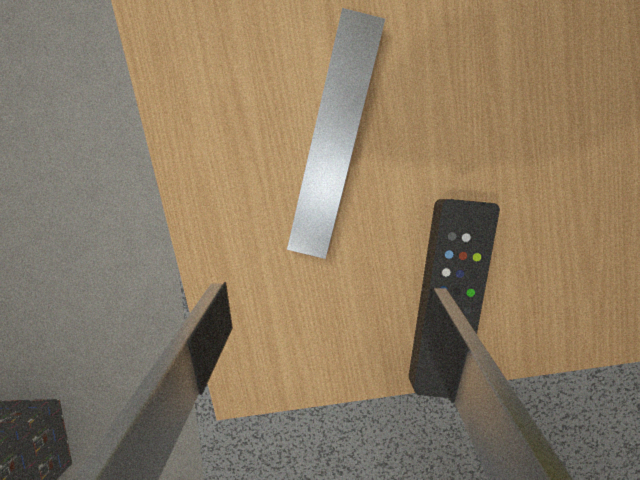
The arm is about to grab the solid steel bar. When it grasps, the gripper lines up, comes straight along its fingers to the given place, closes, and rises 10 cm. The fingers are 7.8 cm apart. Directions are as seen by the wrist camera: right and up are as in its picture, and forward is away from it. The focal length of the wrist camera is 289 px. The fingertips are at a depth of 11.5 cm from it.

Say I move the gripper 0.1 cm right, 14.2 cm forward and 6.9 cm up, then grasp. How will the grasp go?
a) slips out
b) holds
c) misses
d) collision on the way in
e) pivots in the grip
e

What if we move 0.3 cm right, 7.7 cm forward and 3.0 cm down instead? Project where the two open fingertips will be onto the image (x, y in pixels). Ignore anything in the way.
[270, 325] and [388, 328]

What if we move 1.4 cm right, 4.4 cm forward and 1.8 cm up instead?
[279, 255] and [421, 258]

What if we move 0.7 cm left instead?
[211, 305] and [406, 310]

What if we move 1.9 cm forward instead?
[242, 296] and [410, 300]
